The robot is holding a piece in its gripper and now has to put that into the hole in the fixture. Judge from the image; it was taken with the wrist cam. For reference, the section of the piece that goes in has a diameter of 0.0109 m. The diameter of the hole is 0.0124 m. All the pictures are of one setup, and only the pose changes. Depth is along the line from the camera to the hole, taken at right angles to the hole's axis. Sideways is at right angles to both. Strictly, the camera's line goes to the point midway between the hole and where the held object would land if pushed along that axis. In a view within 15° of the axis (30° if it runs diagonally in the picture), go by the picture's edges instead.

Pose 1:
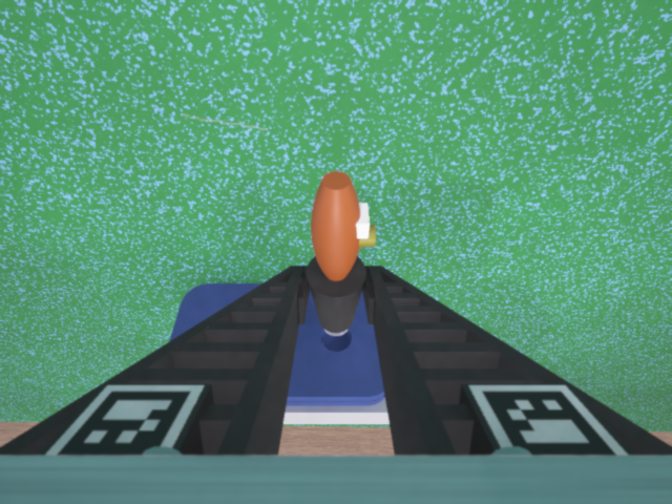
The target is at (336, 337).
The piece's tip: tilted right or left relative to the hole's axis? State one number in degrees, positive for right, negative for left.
0.0
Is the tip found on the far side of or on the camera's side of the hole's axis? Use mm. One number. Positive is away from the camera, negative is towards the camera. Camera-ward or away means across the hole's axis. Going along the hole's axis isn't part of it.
0.0
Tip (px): (336, 324)
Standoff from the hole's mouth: 10.9 mm

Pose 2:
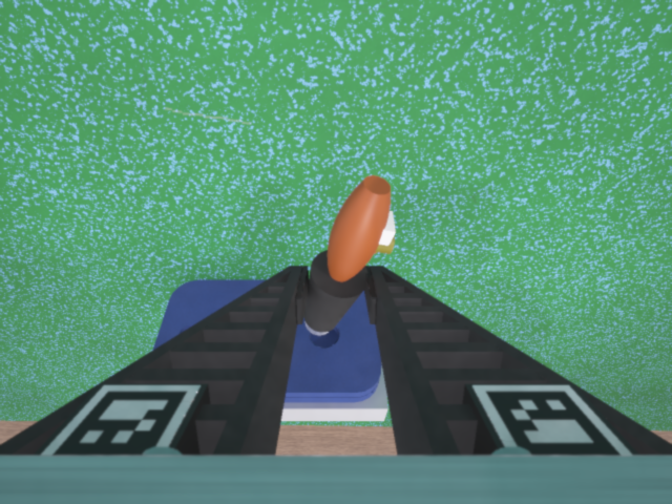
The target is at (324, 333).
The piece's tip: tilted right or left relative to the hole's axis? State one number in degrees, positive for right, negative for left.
-13.7
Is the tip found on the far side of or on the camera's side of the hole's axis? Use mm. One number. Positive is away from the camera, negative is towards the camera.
-0.7
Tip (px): (318, 323)
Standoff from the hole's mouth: 10.1 mm

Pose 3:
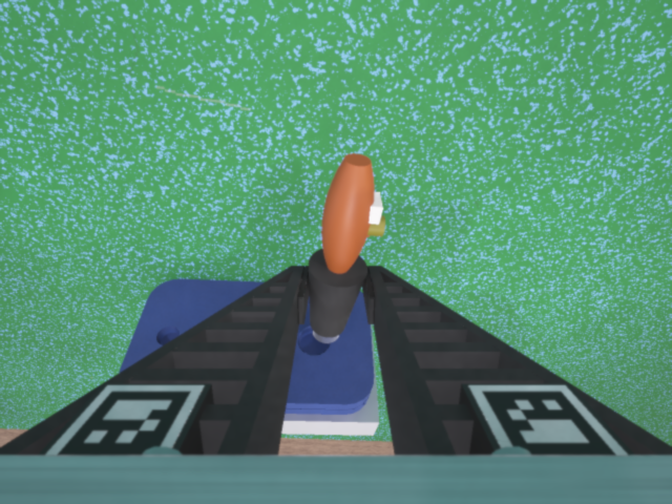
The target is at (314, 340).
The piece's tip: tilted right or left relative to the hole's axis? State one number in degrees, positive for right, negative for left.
-3.5
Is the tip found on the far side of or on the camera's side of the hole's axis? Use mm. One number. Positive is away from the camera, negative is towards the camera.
1.3
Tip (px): (325, 332)
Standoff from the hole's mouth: 4.5 mm

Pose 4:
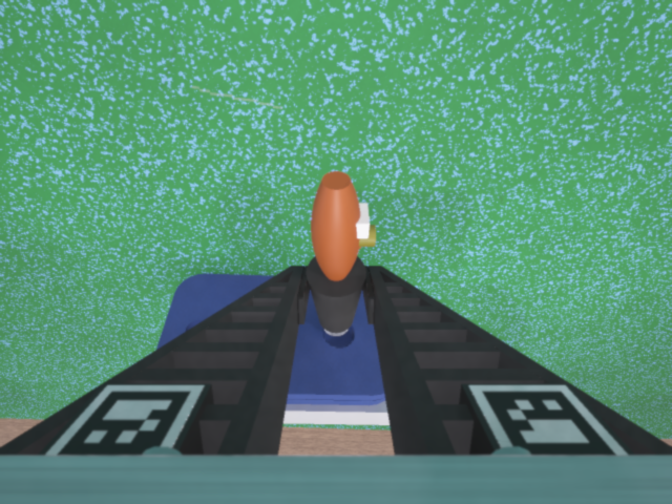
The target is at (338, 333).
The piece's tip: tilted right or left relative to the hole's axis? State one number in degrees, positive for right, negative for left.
3.2
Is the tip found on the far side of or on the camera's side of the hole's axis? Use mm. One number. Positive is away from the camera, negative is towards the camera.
1.7
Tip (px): (336, 324)
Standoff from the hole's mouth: 3.6 mm

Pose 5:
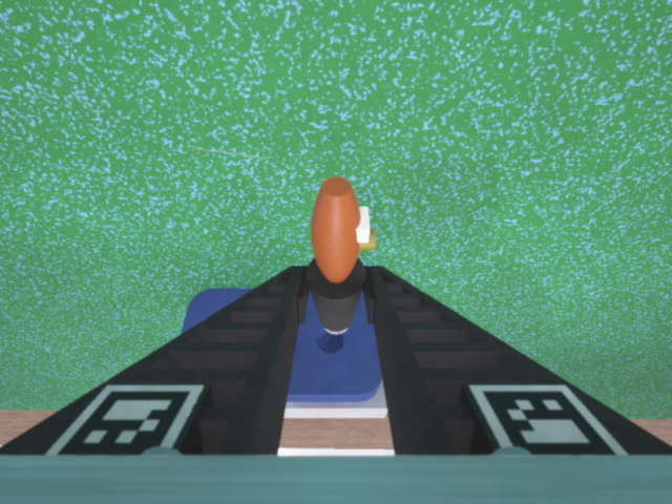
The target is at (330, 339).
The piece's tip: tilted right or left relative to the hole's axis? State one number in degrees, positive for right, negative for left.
0.0
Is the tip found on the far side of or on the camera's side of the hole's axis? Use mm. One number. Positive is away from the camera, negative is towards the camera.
-4.2
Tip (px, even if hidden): (336, 322)
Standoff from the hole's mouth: 25.4 mm

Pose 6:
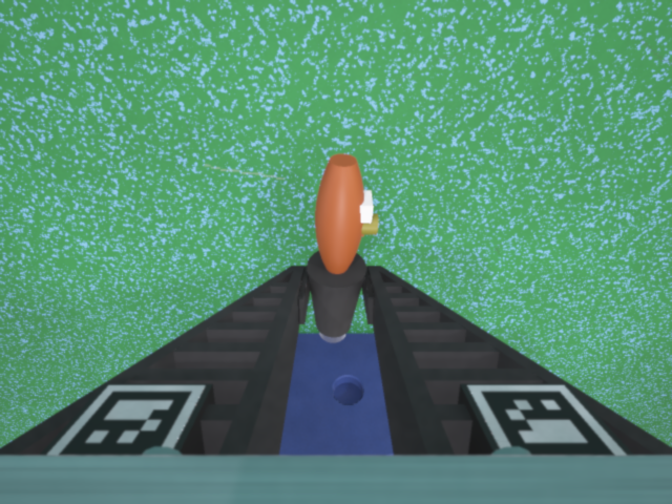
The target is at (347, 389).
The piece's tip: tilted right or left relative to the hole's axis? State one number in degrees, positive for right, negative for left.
-2.4
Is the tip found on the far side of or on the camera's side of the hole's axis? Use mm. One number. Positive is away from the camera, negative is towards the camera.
12.7
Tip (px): (332, 332)
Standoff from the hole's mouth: 22.1 mm

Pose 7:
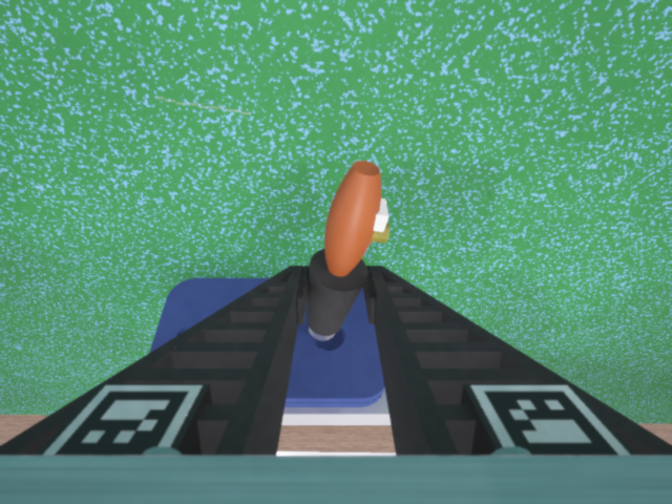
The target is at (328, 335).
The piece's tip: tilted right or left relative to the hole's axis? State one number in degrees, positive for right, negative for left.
-11.0
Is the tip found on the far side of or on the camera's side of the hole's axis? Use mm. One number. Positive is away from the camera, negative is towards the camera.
0.5
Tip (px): (321, 329)
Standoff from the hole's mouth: 4.3 mm

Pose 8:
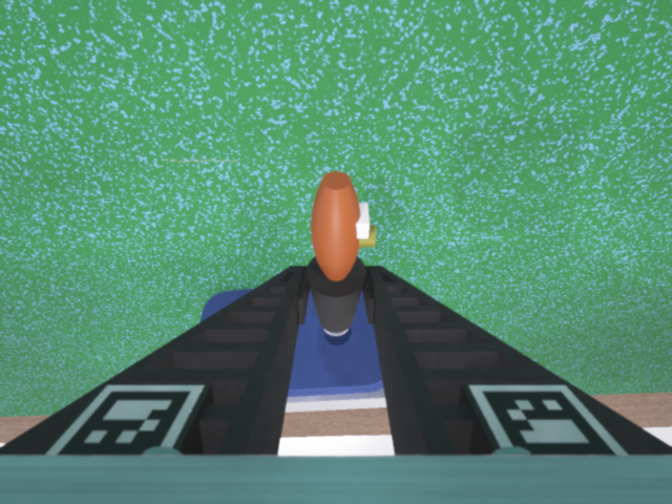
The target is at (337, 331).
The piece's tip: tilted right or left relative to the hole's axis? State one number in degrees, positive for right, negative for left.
-10.6
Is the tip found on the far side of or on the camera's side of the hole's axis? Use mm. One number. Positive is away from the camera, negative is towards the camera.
-7.8
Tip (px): (336, 324)
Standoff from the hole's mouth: 22.8 mm
